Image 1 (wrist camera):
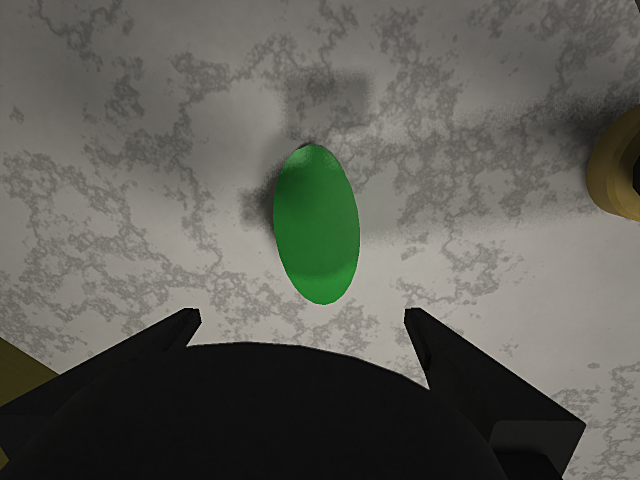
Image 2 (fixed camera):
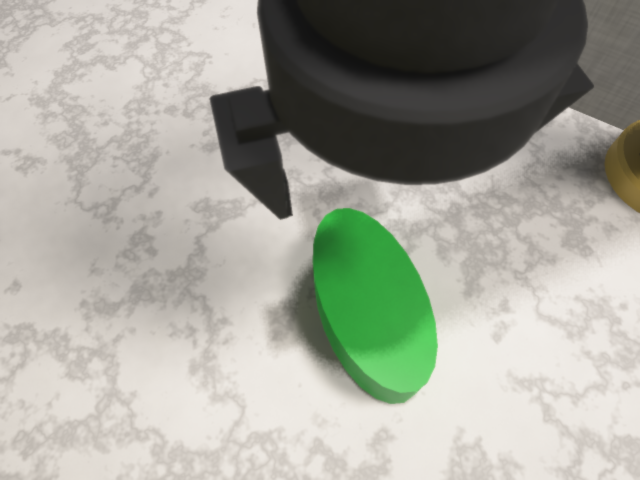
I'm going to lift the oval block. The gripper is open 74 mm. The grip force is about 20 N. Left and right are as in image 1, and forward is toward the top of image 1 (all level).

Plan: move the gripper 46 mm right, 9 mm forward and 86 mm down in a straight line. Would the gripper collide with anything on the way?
No
